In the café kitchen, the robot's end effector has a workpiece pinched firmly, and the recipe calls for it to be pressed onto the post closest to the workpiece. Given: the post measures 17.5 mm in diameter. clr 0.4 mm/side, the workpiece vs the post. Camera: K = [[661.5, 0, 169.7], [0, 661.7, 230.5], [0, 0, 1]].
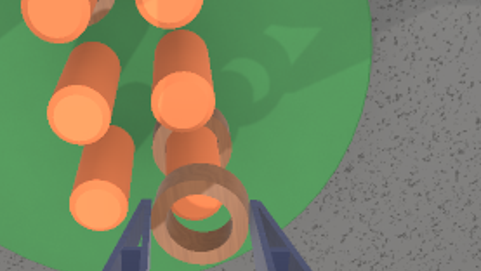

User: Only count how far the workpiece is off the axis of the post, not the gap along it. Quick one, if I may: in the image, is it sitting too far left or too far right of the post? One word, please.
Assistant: right
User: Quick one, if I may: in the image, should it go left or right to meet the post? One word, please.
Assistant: left
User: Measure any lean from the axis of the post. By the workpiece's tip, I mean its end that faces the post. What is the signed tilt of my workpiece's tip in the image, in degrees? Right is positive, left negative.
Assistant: 6.8°
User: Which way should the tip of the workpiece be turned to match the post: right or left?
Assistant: Left
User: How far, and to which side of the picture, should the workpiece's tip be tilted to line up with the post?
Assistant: 6.8° to the left
